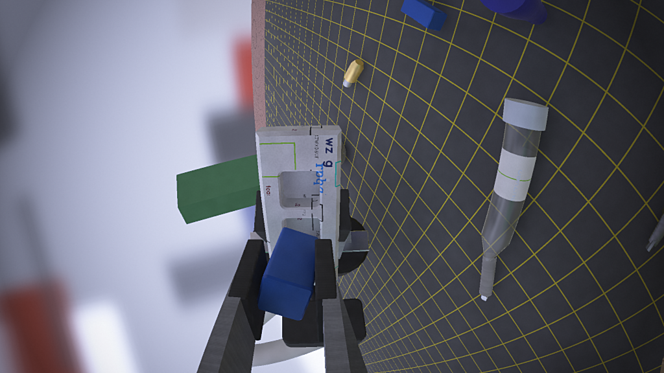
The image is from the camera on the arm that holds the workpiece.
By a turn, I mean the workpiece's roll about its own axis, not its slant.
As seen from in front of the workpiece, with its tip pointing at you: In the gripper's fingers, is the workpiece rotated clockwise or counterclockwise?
counterclockwise
